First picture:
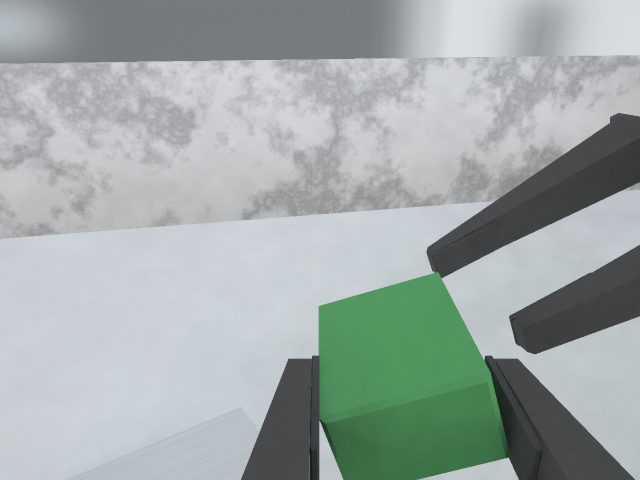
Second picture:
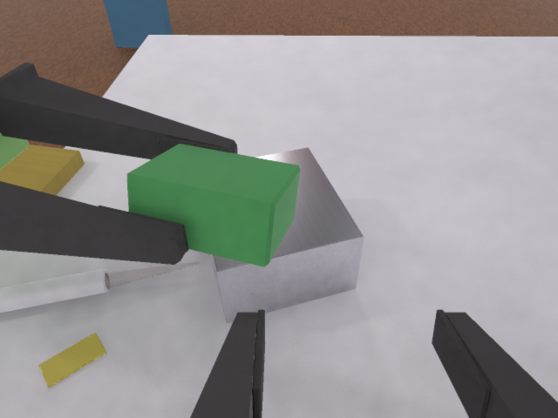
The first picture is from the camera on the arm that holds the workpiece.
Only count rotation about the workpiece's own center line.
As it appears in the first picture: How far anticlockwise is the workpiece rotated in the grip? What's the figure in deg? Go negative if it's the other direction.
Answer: 18
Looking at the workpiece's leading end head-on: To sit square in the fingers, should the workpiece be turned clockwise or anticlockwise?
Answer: anticlockwise
